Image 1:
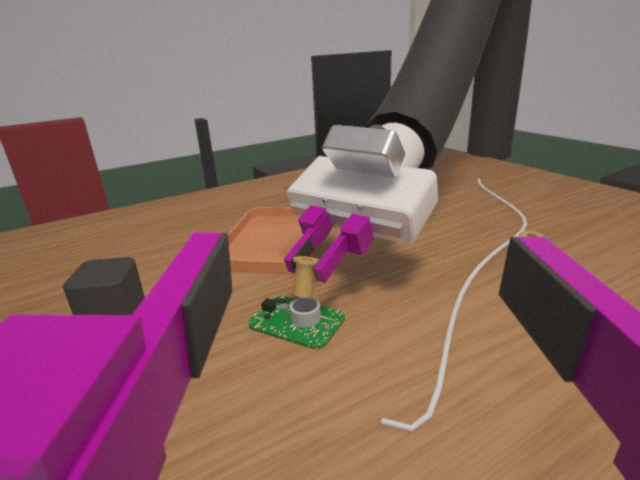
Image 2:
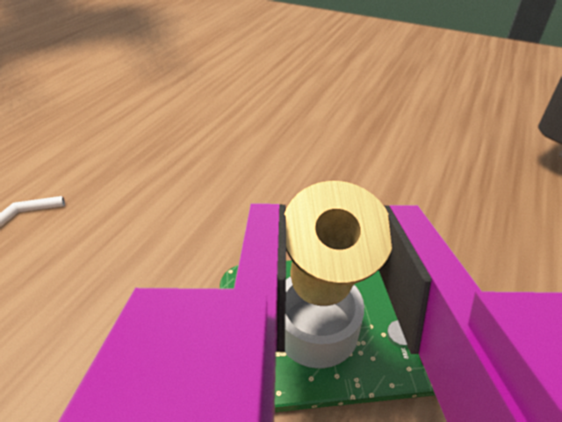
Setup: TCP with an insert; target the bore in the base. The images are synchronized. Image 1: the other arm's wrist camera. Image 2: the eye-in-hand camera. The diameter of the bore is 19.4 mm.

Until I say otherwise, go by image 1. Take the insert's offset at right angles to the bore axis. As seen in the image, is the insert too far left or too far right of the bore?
Too far left
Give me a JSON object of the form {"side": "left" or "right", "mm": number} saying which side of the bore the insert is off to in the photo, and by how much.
{"side": "left", "mm": 0.7}
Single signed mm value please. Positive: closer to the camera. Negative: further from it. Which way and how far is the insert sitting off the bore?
0.8
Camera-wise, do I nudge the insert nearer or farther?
farther
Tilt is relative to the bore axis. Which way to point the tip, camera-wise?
Away from the camera.
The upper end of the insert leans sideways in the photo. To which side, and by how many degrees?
Right, 11.3°
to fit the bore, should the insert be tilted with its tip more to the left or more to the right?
right
